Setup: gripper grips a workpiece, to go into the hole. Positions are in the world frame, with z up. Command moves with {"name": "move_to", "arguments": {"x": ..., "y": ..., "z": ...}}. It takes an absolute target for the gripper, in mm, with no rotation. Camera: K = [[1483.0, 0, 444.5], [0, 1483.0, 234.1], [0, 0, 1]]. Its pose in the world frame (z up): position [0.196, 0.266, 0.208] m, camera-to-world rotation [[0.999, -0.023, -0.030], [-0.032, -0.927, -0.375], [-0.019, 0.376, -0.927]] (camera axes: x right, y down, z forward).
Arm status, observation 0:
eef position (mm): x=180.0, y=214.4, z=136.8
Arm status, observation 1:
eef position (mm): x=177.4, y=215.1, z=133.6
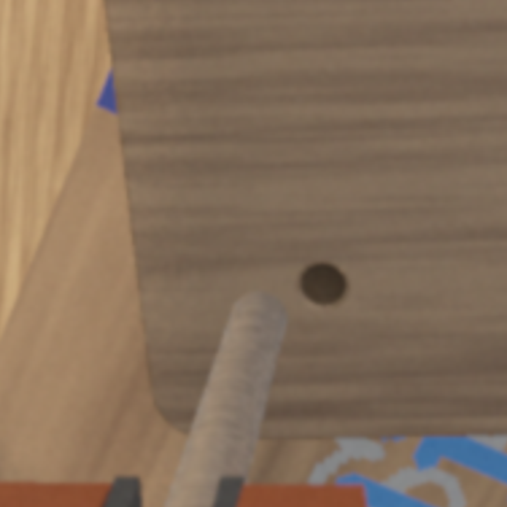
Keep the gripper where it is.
{"name": "move_to", "arguments": {"x": 177.4, "y": 215.1, "z": 133.6}}
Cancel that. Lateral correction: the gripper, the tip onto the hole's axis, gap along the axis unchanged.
{"name": "move_to", "arguments": {"x": 178.6, "y": 202.8, "z": 133.6}}
